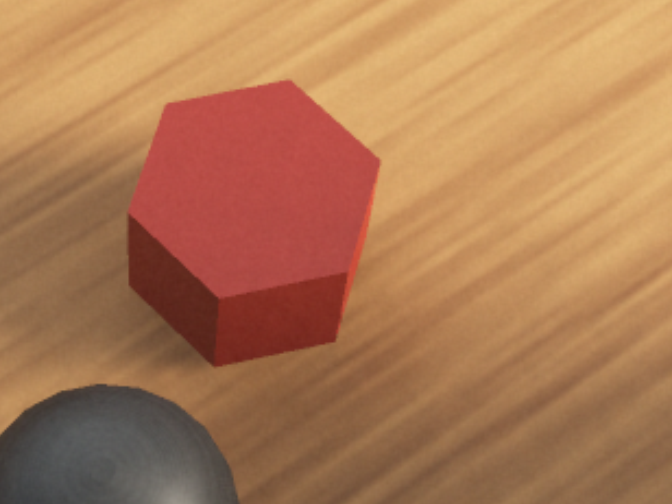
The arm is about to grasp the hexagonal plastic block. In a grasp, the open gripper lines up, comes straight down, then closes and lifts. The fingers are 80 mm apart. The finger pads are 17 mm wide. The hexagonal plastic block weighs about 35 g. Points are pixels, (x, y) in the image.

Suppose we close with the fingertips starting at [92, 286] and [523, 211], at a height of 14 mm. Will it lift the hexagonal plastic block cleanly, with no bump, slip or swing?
Yes
